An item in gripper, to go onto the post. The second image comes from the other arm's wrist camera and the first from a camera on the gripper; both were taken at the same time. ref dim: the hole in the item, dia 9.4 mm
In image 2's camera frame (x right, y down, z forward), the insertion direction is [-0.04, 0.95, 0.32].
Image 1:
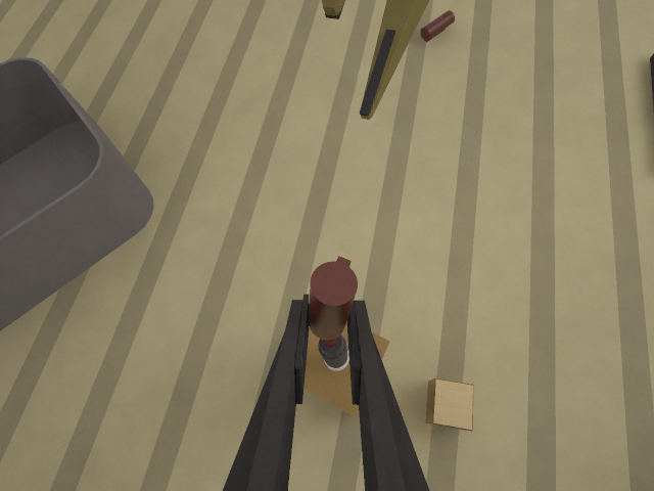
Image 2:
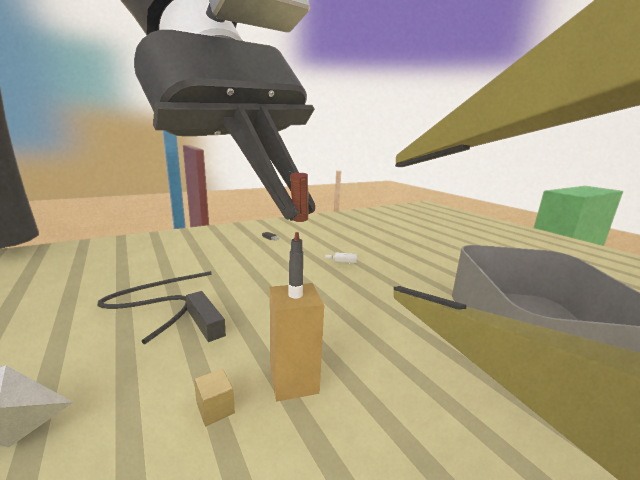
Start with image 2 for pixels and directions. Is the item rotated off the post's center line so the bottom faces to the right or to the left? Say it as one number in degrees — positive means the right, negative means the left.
2
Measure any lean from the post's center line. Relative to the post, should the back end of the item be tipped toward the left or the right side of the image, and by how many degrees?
Toward the right side, 2 degrees
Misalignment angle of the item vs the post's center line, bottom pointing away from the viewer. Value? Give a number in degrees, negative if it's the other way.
8
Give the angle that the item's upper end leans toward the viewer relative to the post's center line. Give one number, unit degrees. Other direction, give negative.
8
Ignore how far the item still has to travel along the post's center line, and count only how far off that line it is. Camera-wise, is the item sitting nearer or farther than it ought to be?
nearer
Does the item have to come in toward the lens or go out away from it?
out
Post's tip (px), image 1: (329,338)
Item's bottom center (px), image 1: (327,321)
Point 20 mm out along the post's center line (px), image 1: (325,326)
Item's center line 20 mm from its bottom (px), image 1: (331,300)
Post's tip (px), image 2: (296,232)
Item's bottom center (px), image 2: (300,218)
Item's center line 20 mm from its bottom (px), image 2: (299,192)
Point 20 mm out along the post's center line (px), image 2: (297,205)
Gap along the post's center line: 11.0 mm
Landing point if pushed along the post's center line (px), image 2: (299,233)
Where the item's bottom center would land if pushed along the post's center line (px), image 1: (329,328)
